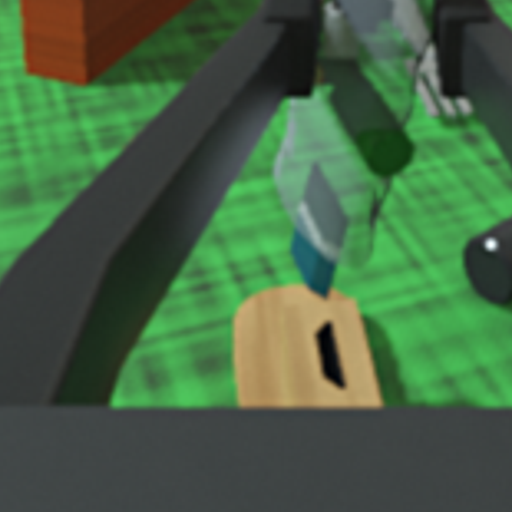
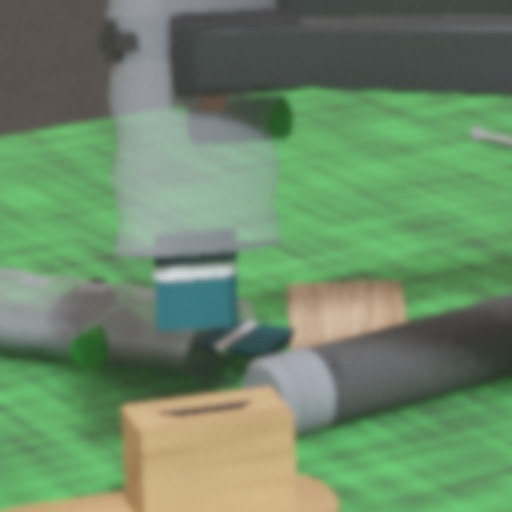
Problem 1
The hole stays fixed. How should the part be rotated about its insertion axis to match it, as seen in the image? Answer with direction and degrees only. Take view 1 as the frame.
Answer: clockwise 12 degrees

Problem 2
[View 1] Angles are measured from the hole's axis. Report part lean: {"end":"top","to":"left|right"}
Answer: {"end":"top","to":"right"}

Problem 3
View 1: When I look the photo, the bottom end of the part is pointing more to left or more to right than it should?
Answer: left

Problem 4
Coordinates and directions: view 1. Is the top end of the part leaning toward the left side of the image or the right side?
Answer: Right side

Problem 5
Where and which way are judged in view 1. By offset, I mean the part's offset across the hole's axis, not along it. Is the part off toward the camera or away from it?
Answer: away

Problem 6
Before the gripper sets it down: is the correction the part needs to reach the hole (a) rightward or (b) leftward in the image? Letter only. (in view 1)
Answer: a

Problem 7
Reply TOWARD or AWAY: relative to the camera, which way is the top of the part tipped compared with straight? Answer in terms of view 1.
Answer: TOWARD

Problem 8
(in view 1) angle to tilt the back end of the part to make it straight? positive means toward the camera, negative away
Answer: -2°
